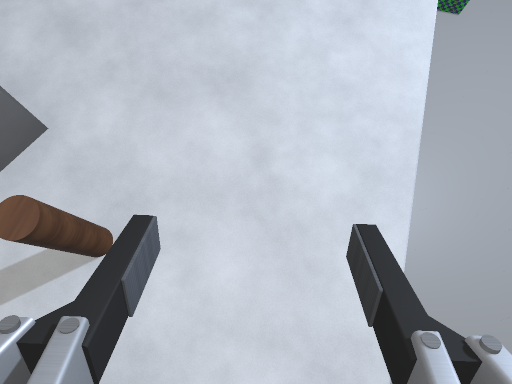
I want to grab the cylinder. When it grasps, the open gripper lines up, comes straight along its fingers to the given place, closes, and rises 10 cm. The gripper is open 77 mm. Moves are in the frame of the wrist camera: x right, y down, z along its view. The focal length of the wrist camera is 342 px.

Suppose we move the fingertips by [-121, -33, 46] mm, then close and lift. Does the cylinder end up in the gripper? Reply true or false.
false

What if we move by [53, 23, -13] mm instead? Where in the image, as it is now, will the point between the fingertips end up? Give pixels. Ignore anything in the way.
[398, 304]

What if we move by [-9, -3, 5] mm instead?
[233, 228]
